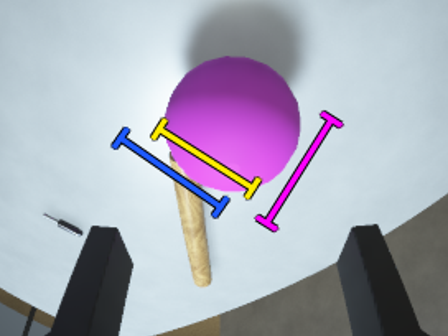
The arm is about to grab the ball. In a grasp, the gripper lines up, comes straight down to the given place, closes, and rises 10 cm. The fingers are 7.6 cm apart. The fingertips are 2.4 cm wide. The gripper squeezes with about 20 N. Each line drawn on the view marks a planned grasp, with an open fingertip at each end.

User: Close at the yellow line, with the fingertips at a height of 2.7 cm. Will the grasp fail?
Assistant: Yes
